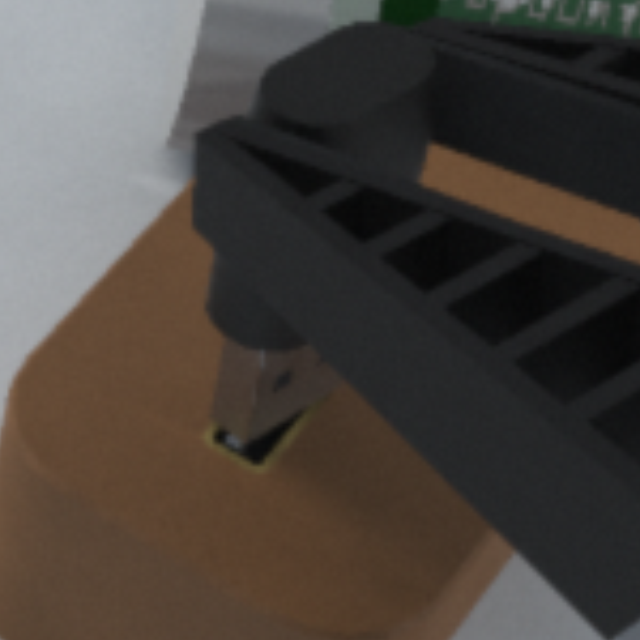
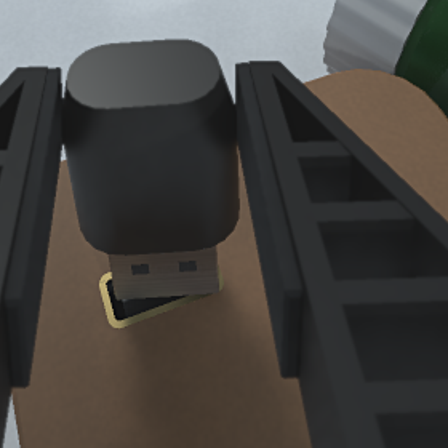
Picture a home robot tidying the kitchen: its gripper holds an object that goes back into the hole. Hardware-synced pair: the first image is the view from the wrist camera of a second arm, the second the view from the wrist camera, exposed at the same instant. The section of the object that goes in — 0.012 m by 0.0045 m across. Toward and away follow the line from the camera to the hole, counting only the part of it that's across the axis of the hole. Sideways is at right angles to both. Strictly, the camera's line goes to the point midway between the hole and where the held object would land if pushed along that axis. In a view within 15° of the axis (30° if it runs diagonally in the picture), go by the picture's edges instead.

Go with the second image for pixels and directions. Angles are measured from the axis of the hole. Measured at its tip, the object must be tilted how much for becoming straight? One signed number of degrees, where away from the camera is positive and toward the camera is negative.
+7°
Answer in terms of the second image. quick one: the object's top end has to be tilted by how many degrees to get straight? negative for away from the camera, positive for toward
+7°
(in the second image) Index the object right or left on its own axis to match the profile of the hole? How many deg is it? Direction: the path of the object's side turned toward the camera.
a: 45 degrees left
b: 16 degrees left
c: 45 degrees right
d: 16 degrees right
d
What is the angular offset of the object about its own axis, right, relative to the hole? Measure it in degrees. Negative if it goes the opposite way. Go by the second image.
-16
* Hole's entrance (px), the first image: [270, 410]
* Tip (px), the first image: [276, 402]
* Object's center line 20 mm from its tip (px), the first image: [316, 216]
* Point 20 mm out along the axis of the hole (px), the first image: [332, 243]
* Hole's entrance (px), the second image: [161, 282]
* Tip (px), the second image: [166, 279]
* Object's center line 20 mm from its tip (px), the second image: [153, 165]
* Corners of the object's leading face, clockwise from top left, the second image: [116, 264], [216, 258], [219, 294], [115, 301]
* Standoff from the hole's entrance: 0.4 mm
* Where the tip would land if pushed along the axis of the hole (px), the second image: [167, 280]
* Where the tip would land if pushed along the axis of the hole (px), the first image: [275, 405]
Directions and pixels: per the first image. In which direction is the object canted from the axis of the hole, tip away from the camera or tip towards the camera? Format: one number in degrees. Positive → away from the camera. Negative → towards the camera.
-4
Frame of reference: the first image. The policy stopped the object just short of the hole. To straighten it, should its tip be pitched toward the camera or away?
Its tip should be pitched away from the camera.
